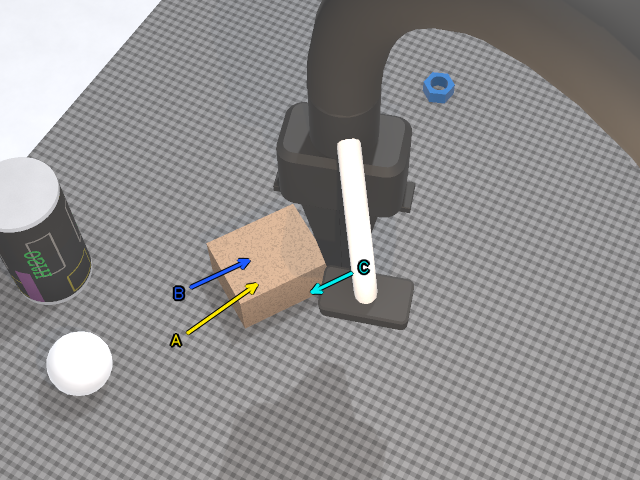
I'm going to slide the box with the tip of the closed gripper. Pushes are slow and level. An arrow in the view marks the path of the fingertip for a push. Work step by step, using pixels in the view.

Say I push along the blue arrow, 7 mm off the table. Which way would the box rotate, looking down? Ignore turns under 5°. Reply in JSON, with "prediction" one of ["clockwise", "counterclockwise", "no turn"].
Center of mass: [269, 265]
Path: [191, 287] to [248, 260]
Looking along the push, its line passes 22 mm left of the center of mass.
Pushing on the left turns it clockwise.
Answer: {"prediction": "clockwise"}
